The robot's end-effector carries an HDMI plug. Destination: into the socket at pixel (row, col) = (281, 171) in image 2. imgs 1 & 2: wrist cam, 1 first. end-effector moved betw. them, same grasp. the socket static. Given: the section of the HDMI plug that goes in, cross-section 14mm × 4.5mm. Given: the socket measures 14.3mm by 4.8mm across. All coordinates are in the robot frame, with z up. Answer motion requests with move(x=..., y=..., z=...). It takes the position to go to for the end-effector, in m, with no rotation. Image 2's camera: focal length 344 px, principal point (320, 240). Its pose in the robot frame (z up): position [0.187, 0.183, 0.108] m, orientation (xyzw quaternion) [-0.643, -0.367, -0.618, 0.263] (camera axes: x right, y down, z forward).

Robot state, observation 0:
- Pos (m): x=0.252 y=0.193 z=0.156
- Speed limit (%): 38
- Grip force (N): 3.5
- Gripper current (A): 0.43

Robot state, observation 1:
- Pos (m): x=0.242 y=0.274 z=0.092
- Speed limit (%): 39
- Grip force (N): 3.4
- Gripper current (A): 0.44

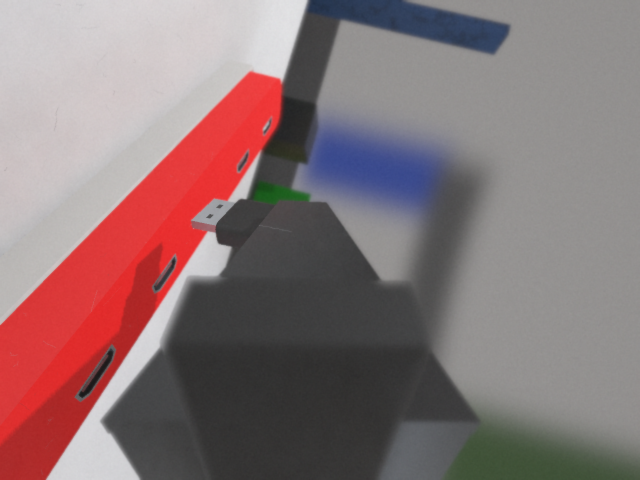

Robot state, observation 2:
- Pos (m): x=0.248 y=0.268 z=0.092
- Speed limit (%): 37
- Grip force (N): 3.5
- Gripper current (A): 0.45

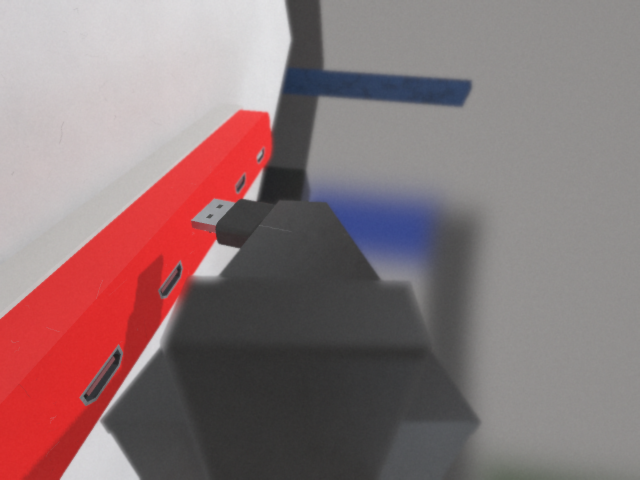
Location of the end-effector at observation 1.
x=0.242 y=0.274 z=0.092
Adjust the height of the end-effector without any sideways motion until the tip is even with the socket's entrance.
move(x=0.248, y=0.268, z=0.077)
